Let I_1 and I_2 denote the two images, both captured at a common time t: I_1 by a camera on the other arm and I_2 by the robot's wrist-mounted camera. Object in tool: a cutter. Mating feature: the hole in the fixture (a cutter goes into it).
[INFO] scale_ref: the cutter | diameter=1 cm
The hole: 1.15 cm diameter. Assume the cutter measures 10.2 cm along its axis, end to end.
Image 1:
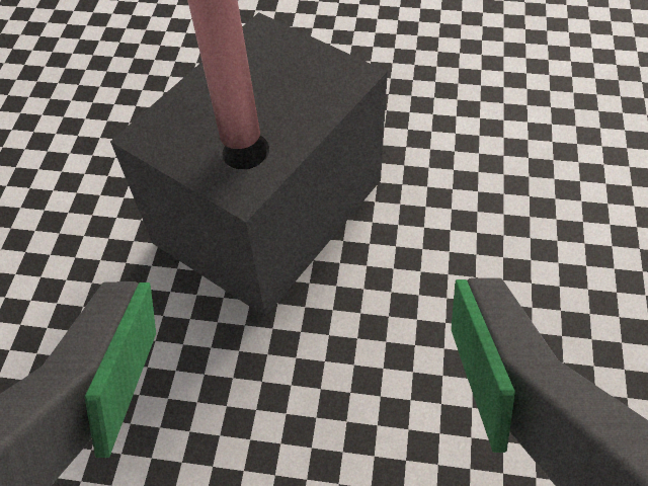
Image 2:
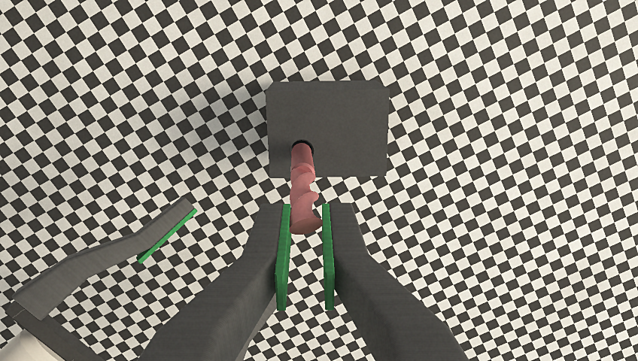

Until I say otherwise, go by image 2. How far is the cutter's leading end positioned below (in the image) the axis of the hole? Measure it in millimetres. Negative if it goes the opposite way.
-1
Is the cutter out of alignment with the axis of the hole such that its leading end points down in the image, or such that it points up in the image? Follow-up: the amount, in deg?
3° down
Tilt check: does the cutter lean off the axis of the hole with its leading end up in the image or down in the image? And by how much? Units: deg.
3° down
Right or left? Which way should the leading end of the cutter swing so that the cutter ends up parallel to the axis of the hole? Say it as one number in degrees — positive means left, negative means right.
-2
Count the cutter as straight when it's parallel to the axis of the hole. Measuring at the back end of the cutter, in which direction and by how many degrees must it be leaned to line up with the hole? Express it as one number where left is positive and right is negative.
+2°
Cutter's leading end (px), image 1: (240, 137)
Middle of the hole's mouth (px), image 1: (244, 150)
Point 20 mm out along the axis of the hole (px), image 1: (233, 93)
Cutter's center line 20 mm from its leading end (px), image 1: (227, 73)
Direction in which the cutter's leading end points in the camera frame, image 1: [0.05, 0.60, 0.80]
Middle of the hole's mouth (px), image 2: (301, 151)
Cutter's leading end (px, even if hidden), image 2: (301, 152)
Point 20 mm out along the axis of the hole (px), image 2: (300, 161)
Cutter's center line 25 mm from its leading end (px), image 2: (302, 163)
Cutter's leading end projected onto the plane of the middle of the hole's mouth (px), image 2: (301, 150)
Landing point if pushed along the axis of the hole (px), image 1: (242, 149)
